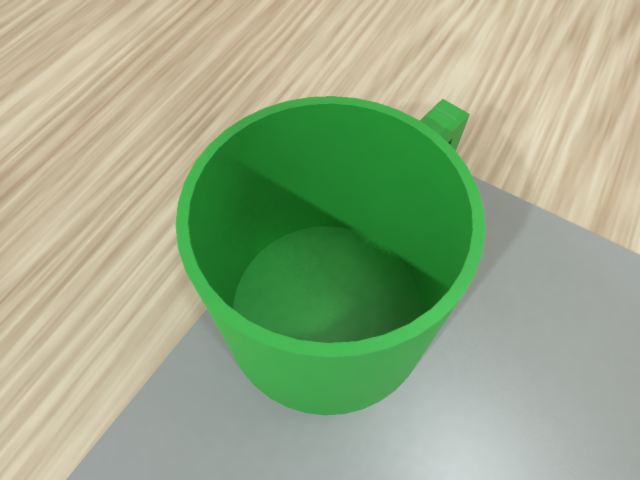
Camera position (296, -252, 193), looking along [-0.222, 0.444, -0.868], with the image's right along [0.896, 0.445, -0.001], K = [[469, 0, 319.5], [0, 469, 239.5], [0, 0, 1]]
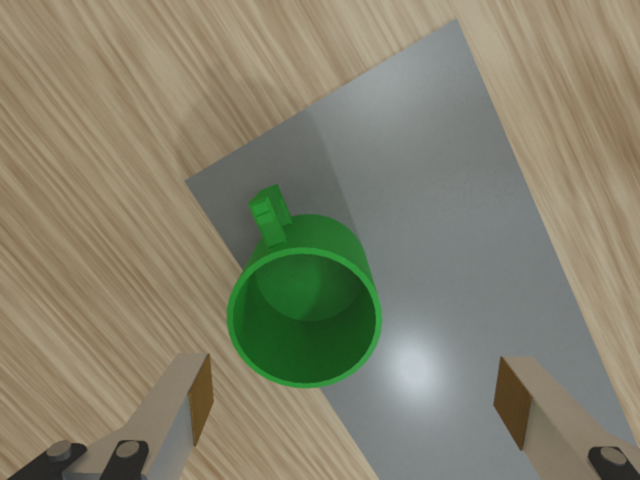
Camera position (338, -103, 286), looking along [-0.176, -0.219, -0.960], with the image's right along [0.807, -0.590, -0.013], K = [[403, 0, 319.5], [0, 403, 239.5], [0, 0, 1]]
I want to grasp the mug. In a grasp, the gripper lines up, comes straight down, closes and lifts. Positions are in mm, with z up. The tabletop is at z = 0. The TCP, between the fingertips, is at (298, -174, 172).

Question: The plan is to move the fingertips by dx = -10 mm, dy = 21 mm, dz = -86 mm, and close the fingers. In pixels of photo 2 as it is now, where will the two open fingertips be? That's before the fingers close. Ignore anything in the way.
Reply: (215, 260) and (392, 262)

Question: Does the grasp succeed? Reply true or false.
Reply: false

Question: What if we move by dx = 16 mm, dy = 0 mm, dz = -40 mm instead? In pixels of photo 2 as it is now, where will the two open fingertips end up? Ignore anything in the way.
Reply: (268, 299) and (491, 301)

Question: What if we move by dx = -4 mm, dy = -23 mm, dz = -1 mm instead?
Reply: (247, 431) and (518, 434)

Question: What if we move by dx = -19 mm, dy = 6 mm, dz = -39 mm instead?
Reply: (194, 333) and (412, 335)

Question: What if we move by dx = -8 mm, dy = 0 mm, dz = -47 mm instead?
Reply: (226, 323) and (436, 325)

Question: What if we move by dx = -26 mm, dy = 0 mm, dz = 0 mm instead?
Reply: (154, 415) and (429, 419)
